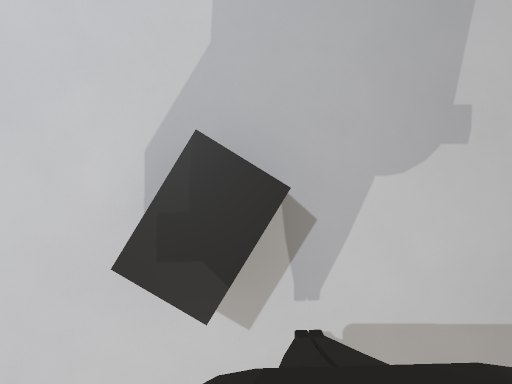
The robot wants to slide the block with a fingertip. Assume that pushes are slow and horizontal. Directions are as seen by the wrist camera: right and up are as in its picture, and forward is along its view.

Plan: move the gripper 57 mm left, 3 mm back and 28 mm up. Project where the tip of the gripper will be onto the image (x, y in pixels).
(172, 279)

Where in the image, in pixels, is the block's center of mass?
(207, 222)

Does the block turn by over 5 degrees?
Yes
